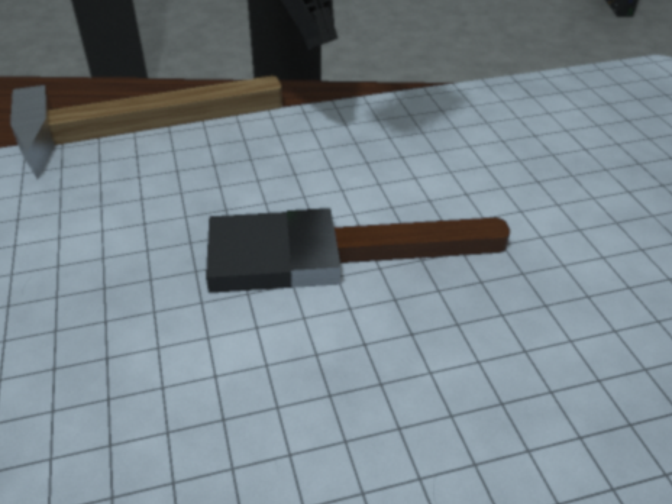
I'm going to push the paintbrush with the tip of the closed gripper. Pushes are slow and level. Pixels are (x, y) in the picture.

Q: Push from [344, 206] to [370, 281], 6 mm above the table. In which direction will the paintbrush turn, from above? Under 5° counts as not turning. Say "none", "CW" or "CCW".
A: CW
